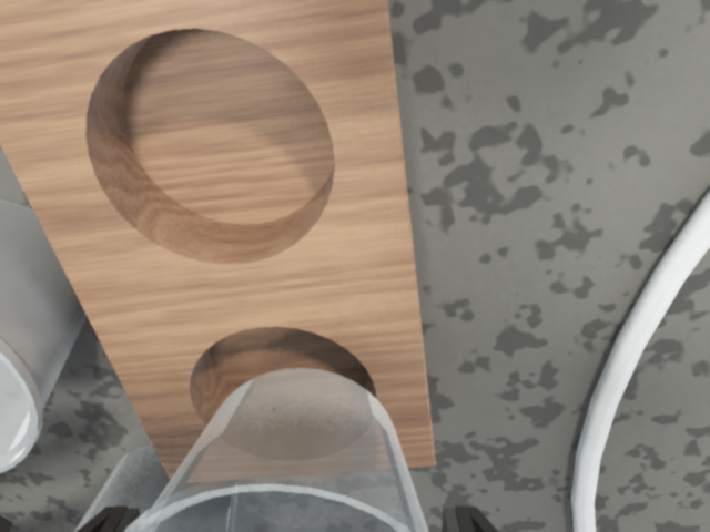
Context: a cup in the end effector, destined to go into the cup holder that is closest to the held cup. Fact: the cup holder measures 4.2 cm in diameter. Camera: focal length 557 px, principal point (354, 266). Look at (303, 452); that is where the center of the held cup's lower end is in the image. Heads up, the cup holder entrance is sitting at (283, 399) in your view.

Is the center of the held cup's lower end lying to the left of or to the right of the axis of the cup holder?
right
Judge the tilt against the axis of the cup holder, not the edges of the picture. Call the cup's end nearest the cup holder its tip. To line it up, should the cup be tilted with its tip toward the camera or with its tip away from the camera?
Tilt it 14° with its tip toward the camera.
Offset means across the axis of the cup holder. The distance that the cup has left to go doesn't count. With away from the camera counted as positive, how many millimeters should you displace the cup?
-1 mm
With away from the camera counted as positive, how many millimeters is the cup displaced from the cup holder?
1 mm
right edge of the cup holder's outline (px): (375, 412)
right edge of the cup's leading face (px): (395, 465)
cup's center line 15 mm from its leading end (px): (295, 504)
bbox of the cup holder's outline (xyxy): [189, 326, 376, 460]
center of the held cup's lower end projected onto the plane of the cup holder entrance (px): (309, 405)
